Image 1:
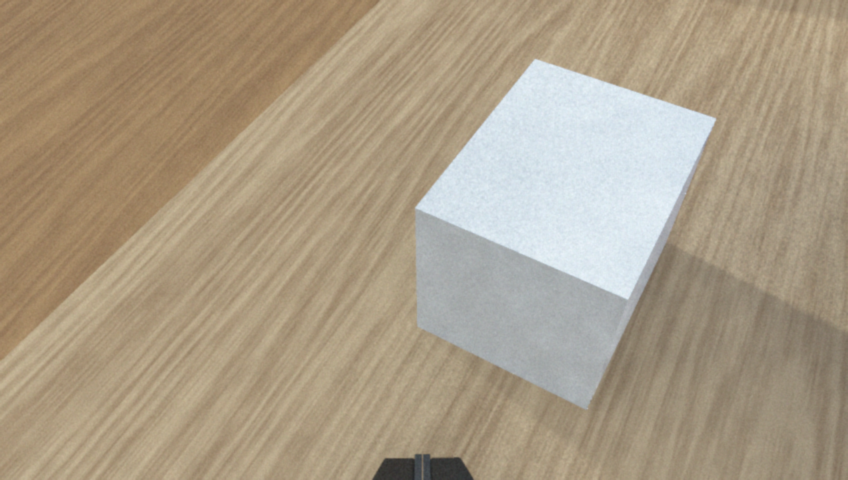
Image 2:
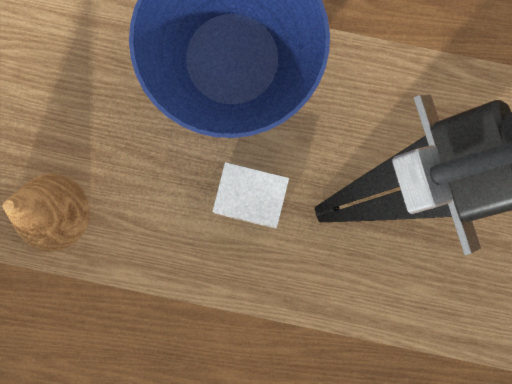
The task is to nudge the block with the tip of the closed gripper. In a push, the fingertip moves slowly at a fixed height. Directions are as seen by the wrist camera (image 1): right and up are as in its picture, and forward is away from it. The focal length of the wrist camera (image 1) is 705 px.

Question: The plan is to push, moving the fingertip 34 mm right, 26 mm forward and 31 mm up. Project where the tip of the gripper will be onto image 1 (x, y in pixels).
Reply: (572, 306)

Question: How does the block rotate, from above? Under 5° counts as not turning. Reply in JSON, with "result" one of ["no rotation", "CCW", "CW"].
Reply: {"result": "CCW"}

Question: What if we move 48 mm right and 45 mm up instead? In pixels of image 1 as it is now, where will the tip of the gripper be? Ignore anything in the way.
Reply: (674, 245)
